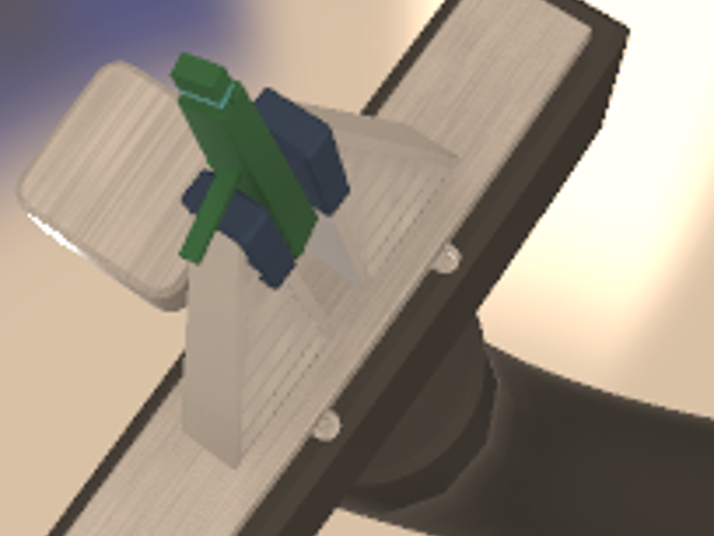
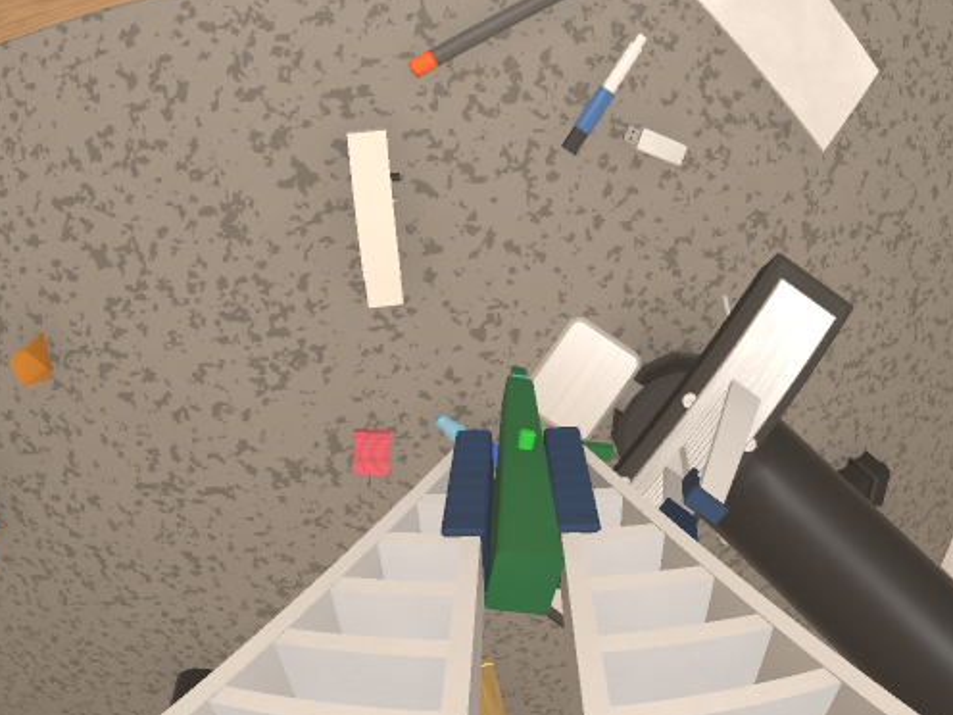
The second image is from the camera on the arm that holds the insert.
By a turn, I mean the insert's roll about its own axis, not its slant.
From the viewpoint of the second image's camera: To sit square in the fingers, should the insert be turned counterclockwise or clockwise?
Counterclockwise
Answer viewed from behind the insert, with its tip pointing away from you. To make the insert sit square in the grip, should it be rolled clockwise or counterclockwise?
Counterclockwise
